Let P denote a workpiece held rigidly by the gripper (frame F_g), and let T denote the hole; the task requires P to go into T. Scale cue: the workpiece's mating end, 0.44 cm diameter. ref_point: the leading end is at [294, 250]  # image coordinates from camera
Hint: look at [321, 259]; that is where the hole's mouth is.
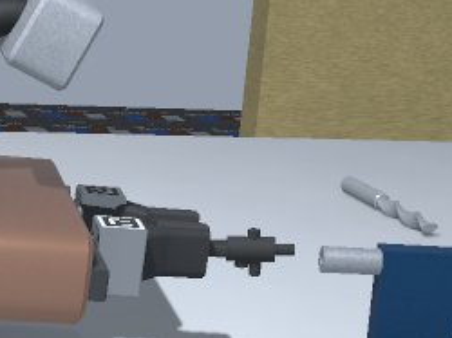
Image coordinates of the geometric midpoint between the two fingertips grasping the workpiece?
[199, 244]

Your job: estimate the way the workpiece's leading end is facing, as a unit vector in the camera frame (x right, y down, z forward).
[0.99, 0.05, 0.14]

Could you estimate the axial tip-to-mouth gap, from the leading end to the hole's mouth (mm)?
10.7

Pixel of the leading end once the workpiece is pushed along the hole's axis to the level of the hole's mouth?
[322, 251]

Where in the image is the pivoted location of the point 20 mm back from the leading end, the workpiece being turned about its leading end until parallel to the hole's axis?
[241, 247]

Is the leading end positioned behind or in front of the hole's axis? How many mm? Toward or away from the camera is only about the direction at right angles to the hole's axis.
Can't tell exactly from this view: somewhere between 4.0 mm in front and 9.0 mm behind. A closer look or another angle would help.

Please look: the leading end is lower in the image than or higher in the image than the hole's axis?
Higher

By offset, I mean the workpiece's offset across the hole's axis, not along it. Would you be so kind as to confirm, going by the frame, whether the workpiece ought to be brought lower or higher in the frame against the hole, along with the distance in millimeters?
Lower, 2.8 mm
